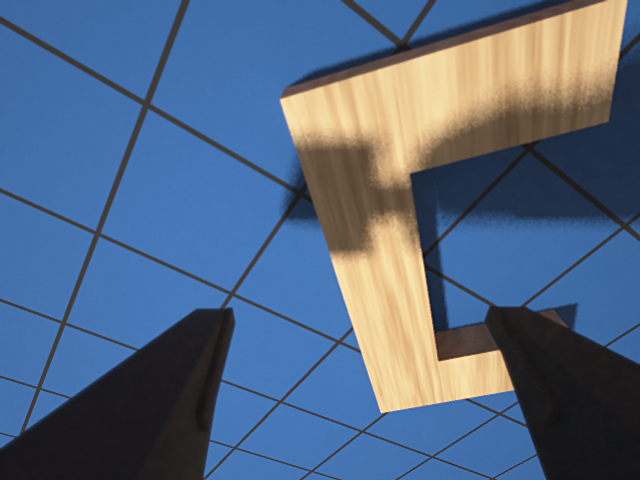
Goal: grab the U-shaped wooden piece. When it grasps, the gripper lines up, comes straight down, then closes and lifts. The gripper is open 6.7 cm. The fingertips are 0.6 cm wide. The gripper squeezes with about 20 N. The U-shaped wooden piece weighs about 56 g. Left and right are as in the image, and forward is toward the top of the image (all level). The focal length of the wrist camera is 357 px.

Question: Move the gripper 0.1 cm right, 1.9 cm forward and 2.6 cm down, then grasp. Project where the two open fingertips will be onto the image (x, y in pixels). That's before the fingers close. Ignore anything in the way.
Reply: (245, 207) and (469, 206)

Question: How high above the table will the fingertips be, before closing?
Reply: 1.1 cm

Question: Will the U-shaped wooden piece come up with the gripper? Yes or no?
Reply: Yes
